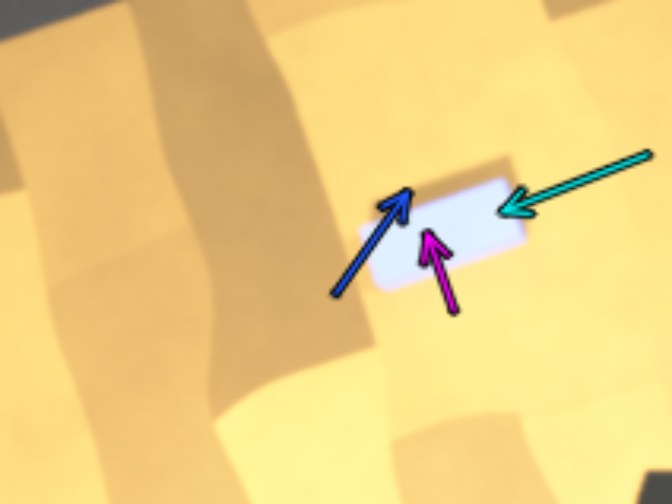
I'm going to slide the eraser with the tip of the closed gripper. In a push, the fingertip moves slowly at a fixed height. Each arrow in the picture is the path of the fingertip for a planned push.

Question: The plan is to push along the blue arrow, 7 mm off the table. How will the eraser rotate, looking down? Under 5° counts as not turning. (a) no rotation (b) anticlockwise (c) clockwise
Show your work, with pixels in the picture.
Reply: The push goes from (335, 294) to (406, 193).
In the picture, it goes mostly up.
The center of mass is at (445, 235).
The push's line passes left of the center of mass.
Pushing up, left of the center of mass, turns it clockwise.
Answer: c
